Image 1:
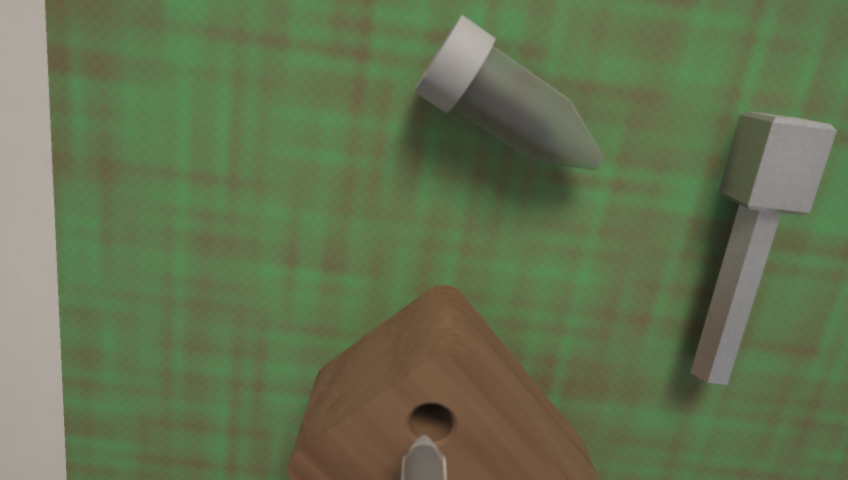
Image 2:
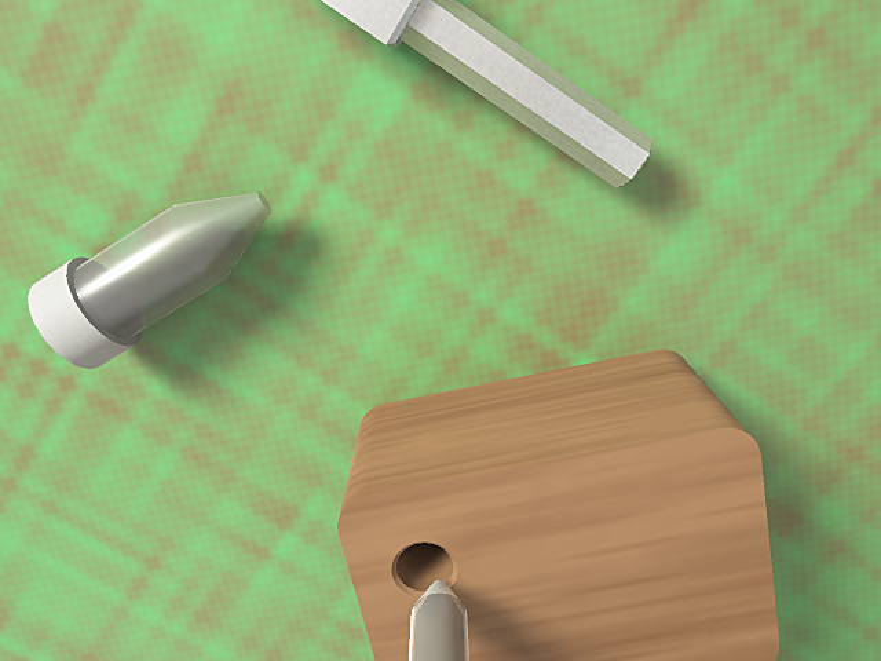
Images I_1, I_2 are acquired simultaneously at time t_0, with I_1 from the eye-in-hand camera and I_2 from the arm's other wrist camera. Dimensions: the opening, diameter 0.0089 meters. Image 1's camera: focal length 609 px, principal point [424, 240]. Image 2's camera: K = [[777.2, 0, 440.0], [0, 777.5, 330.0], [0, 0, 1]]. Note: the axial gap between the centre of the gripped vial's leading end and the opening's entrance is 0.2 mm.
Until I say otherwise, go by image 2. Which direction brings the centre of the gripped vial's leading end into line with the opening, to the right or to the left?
left

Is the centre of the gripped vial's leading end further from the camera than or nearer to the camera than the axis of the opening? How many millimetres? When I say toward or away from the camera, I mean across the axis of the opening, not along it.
further, 3 mm

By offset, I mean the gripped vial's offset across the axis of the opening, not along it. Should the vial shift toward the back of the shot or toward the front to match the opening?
Toward the front

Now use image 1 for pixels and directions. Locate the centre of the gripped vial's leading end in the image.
[423, 439]

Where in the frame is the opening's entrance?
[431, 424]

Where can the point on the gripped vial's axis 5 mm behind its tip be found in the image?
[423, 455]

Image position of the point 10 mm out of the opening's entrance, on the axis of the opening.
[431, 457]

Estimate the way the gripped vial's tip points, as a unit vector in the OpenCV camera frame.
[0.00, -0.31, 0.95]

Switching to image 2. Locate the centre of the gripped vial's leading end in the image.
[439, 585]

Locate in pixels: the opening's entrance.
[424, 570]

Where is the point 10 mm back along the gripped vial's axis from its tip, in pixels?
[439, 628]

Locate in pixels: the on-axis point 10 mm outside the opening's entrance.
[423, 612]

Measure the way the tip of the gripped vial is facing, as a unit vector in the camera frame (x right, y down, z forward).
[0.00, -0.31, 0.95]

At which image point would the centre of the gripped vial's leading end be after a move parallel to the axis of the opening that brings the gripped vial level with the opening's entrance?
[439, 584]

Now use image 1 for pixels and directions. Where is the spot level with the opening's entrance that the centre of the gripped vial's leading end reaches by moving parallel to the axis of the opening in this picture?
[423, 438]
